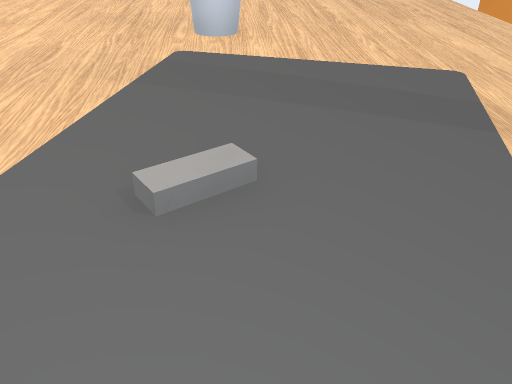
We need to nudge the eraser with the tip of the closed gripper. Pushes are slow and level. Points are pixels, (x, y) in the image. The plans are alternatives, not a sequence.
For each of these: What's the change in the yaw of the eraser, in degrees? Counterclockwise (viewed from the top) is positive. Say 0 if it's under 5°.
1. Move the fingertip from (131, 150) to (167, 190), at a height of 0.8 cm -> 37
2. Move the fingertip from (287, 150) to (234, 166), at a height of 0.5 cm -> 0
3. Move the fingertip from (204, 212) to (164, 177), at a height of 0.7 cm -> -39
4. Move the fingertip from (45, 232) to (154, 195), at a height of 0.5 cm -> 0
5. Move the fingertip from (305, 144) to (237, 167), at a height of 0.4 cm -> 0
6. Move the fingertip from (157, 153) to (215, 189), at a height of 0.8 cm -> 46
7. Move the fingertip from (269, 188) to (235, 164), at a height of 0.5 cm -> 30
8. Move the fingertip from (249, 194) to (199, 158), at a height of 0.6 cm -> 55
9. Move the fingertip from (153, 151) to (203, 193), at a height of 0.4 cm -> 42
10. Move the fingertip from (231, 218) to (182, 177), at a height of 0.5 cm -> -35
